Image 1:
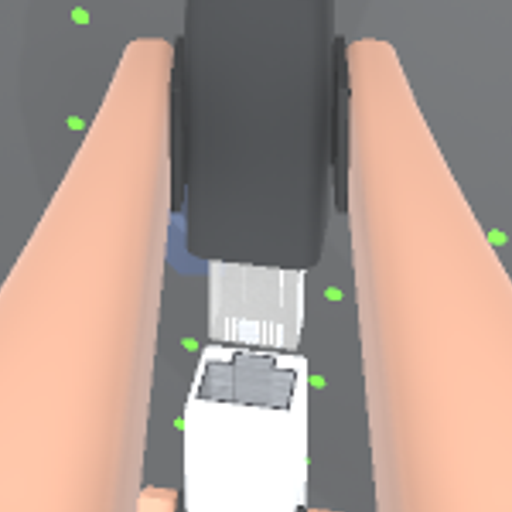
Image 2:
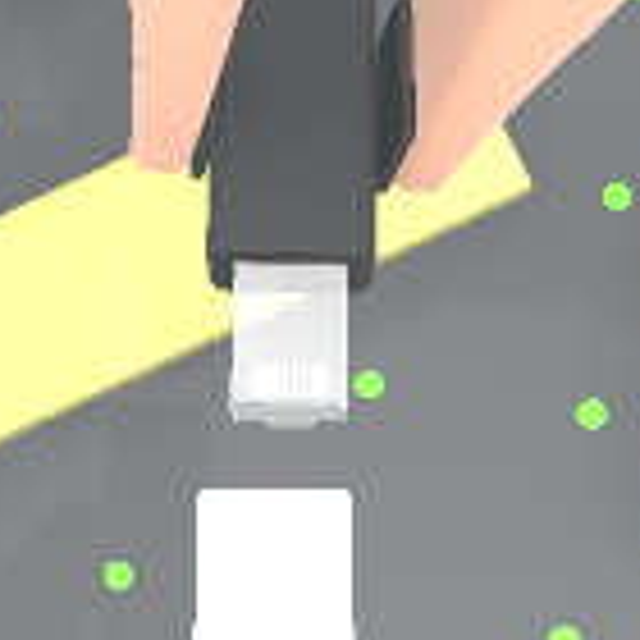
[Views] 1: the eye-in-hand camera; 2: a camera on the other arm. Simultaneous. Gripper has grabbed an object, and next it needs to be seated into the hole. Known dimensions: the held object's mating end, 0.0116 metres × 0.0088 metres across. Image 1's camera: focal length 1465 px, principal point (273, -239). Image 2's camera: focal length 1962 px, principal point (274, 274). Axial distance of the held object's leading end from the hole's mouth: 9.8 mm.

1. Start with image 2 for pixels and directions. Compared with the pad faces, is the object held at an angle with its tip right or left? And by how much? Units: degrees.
0°
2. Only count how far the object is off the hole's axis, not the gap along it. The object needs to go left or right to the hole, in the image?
Left
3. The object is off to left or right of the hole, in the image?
Right
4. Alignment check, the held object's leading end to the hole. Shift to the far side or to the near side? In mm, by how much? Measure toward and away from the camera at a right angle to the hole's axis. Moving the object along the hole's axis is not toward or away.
far side, 0.7 mm
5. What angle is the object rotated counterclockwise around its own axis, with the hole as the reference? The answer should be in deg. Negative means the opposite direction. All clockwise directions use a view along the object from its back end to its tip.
0
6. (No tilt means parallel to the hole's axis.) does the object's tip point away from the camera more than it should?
yes
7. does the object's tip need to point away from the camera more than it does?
no
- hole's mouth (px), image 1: (247, 384)
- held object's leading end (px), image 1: (257, 328)
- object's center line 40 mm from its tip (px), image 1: (260, 67)
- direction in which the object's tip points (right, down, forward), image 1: [-0.01, 0.95, 0.33]
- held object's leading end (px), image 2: (289, 412)
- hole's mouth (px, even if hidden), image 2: (274, 508)
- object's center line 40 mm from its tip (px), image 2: (293, 57)
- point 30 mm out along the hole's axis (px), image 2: (274, 231)
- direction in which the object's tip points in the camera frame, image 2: [-0.02, 0.94, -0.35]
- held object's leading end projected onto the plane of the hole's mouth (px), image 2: (289, 506)
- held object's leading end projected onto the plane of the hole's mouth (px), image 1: (257, 389)
